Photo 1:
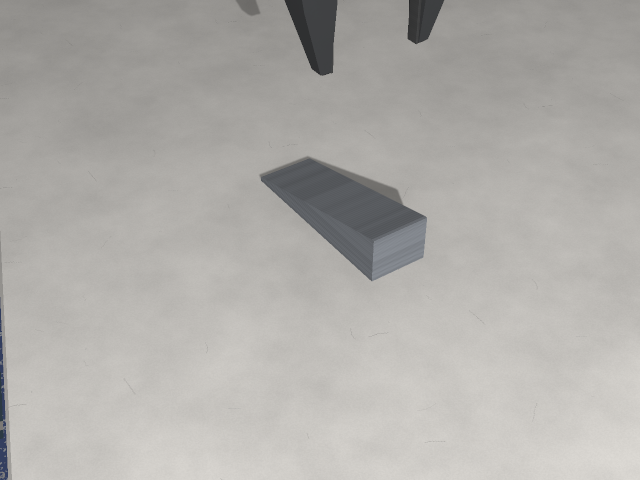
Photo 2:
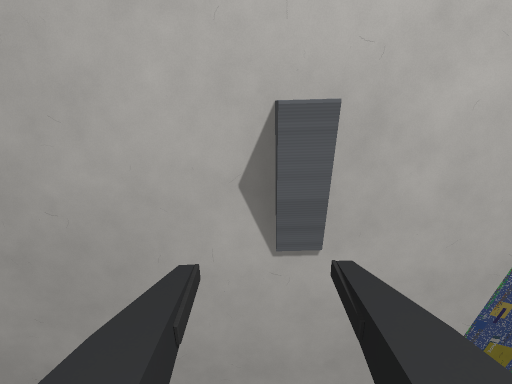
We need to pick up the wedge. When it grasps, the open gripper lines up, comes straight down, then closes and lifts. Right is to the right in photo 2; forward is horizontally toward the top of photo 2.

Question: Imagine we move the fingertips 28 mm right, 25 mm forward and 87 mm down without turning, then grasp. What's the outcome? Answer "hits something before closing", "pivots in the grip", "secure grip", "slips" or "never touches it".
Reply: secure grip

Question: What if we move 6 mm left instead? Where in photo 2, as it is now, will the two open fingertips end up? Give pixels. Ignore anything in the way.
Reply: (186, 271) and (316, 268)

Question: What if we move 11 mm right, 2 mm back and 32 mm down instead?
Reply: (231, 240) and (336, 238)

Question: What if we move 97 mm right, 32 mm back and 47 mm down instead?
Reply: (365, 269) and (456, 267)

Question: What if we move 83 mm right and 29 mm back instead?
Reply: (375, 321) and (497, 318)
